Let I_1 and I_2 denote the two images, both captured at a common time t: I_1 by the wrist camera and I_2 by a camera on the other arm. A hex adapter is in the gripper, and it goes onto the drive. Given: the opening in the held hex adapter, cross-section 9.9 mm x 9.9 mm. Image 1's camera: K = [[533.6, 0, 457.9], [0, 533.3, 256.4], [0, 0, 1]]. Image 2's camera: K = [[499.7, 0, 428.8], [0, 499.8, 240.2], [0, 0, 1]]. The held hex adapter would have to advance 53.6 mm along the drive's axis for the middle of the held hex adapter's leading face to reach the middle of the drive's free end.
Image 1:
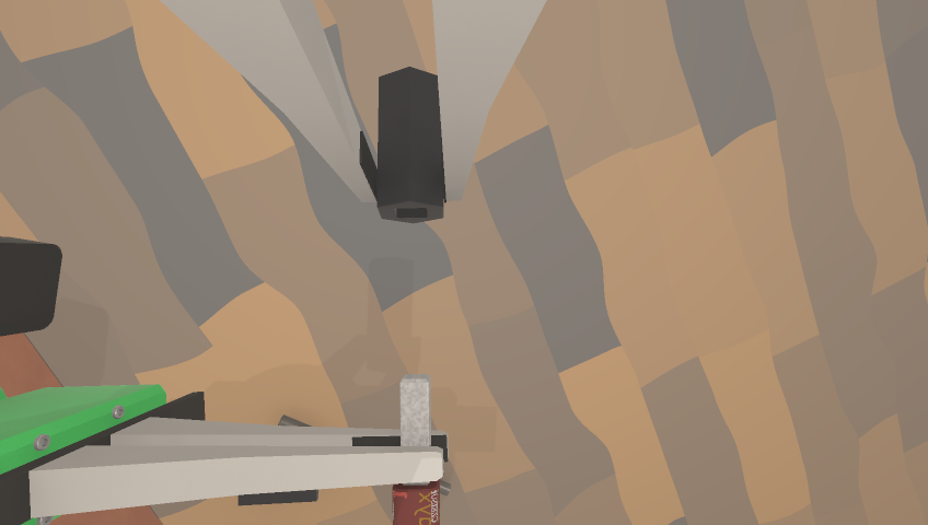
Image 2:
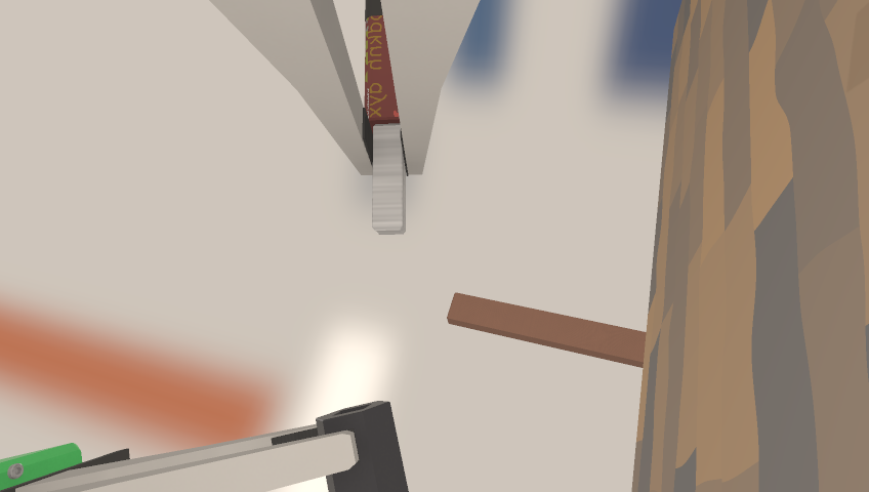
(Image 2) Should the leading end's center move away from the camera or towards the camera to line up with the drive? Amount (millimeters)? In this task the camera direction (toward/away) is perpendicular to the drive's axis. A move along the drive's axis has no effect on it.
Towards, 2.4 mm
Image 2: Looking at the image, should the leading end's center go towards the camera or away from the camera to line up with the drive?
Towards
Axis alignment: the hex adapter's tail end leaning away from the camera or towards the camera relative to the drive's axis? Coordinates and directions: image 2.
Towards
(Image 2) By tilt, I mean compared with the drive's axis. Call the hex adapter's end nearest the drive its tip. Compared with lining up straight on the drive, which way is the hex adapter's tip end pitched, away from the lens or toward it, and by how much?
Away from the lens, 3°
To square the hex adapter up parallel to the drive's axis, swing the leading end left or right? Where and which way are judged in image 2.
Right
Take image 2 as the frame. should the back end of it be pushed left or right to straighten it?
left
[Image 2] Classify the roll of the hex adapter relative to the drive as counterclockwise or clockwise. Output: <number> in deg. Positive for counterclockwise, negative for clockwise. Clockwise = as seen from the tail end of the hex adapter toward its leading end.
3
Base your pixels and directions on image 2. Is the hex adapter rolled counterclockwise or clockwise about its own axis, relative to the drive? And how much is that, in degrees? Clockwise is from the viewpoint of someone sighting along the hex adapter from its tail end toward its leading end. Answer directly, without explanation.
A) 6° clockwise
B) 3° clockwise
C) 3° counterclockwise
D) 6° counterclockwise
C
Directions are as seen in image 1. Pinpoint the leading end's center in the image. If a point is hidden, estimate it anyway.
[411, 213]
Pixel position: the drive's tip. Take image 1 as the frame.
[415, 376]
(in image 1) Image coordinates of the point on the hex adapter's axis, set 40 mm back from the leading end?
[411, 97]
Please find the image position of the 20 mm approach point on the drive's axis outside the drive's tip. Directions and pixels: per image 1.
[414, 316]
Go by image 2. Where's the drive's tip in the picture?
[389, 232]
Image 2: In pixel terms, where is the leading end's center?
[352, 409]
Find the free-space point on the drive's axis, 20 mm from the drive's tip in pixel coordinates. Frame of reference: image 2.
[389, 296]
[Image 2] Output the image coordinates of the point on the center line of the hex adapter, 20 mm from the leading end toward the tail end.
[365, 479]
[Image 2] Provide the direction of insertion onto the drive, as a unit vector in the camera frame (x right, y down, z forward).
[-0.01, -0.99, 0.16]
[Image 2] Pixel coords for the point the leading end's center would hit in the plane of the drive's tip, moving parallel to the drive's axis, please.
[355, 233]
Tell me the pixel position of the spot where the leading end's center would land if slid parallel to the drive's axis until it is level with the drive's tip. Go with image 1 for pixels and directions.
[413, 384]
